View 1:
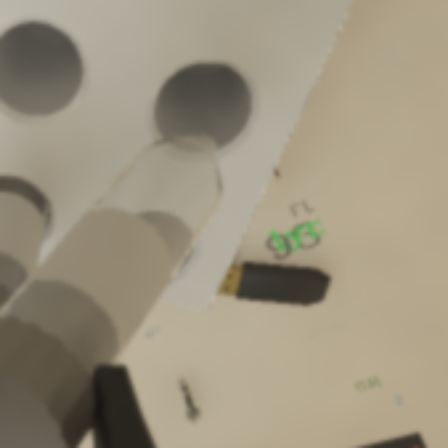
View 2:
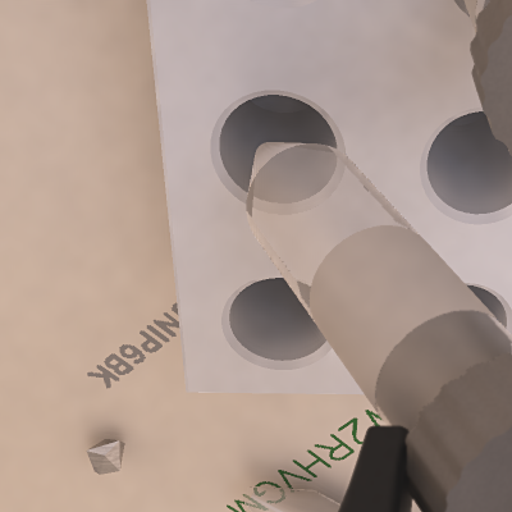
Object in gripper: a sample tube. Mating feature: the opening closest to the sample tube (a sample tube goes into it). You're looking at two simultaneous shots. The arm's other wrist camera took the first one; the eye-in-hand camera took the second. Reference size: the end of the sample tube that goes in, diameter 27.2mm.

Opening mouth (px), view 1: (202, 113)
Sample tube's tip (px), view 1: (204, 146)
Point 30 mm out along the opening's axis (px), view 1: (202, 167)
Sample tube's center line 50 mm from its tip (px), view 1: (137, 234)
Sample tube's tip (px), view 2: (268, 155)
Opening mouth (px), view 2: (279, 155)
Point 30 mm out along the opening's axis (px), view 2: (278, 217)
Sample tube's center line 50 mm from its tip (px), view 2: (352, 260)
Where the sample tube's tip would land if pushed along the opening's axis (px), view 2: (269, 136)
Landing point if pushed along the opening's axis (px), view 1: (204, 129)

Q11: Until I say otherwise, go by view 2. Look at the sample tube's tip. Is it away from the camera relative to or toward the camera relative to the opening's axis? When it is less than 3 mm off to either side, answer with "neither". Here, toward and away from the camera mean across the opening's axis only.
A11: Toward

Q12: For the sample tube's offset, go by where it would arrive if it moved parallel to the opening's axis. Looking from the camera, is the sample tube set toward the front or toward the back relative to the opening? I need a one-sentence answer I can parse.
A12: It is set toward the front.

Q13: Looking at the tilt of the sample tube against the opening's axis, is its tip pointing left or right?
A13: Left

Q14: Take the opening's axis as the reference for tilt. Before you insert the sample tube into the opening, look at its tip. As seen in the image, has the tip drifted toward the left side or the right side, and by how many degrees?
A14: The left side, 20 degrees

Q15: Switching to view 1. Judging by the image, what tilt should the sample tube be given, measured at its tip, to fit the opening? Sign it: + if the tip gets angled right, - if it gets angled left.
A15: -20°

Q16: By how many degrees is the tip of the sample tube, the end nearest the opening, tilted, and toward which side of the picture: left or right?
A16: 20° to the right

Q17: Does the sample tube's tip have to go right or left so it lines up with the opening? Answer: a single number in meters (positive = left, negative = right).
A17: +0.0005

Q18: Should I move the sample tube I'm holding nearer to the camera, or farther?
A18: I should move it nearer.

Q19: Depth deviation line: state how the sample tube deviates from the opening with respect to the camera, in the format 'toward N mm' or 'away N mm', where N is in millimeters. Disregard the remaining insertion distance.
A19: away 5.2 mm
